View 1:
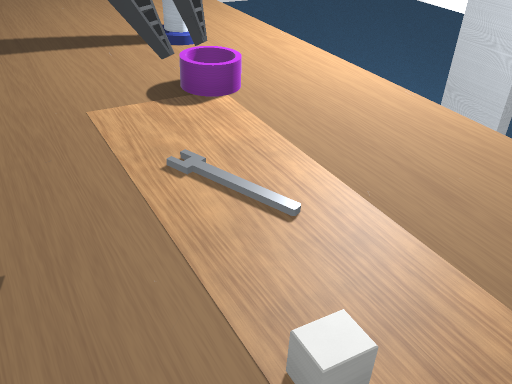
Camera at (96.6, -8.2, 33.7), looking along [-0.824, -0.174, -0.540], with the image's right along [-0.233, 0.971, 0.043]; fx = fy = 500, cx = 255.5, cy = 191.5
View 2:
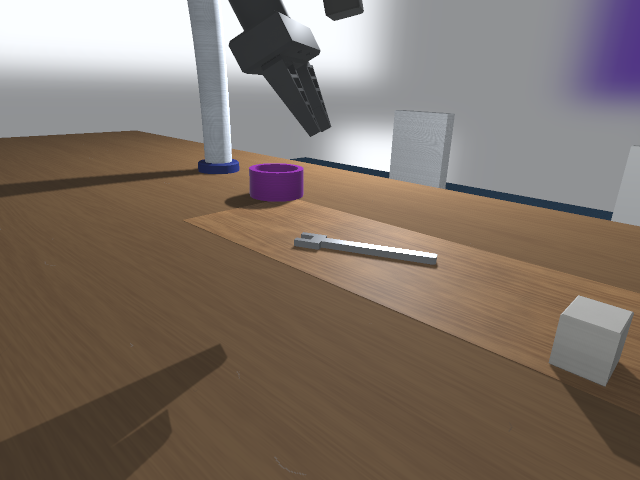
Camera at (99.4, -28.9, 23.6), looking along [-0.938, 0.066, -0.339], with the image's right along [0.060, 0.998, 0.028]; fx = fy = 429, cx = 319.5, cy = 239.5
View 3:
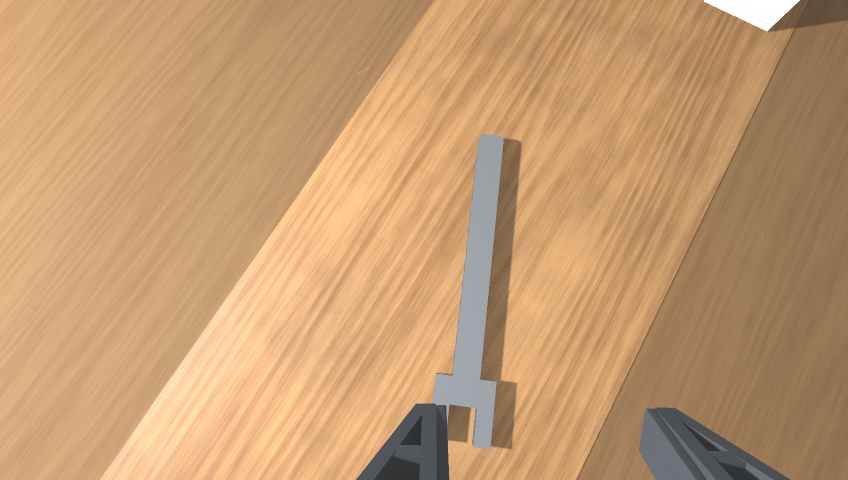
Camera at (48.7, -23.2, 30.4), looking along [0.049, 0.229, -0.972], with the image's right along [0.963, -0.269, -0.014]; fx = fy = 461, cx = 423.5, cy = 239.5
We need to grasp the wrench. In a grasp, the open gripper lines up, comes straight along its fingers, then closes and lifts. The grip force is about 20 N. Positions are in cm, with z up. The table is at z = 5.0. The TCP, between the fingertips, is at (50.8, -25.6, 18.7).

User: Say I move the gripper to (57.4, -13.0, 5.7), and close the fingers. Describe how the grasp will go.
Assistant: A finger hits the wrench on the way in.

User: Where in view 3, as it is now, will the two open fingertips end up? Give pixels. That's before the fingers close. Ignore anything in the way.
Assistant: (487, 134) and (567, 135)
